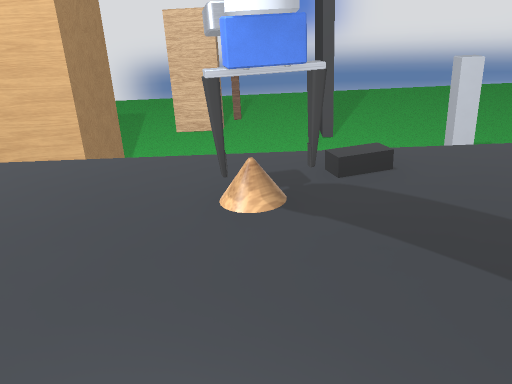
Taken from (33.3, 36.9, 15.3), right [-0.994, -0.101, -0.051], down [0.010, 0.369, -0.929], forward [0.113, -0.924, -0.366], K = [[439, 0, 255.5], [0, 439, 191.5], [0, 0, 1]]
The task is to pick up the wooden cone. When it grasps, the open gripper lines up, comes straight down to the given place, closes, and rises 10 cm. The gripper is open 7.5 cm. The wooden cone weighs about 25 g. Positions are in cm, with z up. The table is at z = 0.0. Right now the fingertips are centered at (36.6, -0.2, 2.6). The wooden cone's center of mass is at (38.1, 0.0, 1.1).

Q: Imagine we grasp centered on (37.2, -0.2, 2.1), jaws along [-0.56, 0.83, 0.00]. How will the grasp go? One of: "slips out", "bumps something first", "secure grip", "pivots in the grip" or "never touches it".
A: slips out
